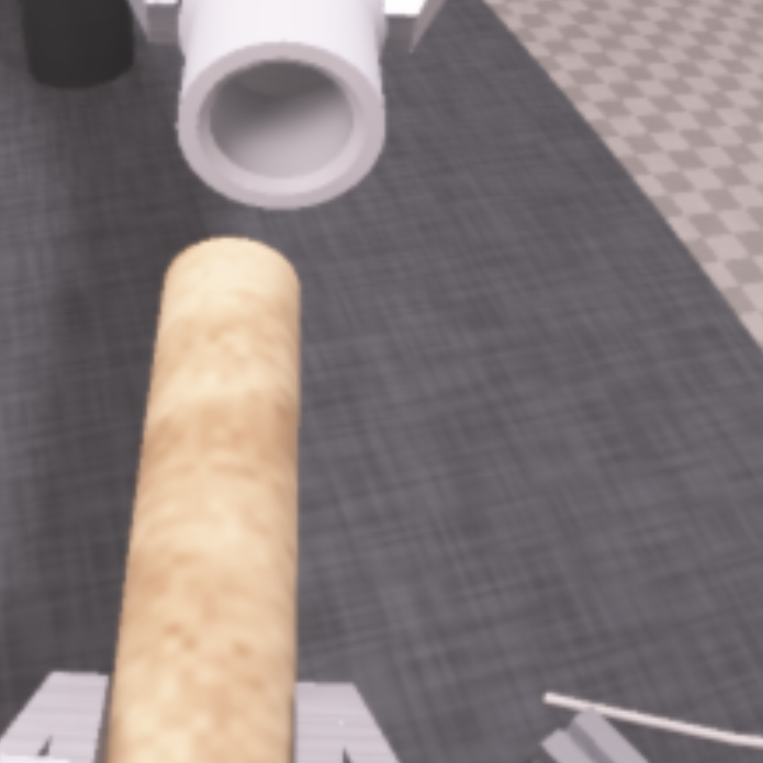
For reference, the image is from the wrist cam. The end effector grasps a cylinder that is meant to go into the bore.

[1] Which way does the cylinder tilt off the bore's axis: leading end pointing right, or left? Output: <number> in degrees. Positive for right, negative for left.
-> 1
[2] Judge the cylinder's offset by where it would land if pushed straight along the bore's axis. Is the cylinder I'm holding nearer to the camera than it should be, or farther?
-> It's farther than it should be.
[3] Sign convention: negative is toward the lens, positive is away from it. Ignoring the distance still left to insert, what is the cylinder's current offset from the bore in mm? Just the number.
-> 3.6
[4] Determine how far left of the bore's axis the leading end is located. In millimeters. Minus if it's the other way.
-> 4.4
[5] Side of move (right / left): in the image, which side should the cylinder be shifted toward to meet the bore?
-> Right
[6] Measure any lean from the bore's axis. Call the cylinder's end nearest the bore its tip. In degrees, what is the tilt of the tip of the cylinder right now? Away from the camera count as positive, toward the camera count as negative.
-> +2°
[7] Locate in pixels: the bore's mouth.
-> (281, 129)
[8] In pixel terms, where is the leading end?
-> (232, 290)
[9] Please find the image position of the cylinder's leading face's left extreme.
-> (164, 288)
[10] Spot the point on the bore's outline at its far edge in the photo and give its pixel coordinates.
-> (278, 185)
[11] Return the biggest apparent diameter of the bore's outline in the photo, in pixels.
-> 145
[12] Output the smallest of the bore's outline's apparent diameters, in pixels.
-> 116
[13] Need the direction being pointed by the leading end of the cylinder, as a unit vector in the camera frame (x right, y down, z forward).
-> [0.02, -0.75, 0.66]
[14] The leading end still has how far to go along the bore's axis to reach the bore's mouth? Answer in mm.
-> 21.3 mm
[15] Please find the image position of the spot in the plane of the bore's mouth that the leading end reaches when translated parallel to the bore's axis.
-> (239, 154)
